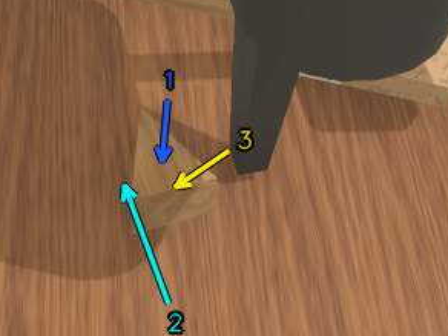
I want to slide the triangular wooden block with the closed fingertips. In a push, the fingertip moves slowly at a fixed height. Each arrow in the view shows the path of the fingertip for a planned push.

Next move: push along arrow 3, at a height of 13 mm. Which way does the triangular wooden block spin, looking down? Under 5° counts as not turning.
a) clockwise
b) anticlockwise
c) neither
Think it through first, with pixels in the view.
The push goes from (227, 151) to (176, 186).
In the view, it goes mostly left.
The center of mass is at (161, 178).
The push's line passes below the center of mass.
Pushing left, below the center of mass, turns it clockwise.
Answer: a
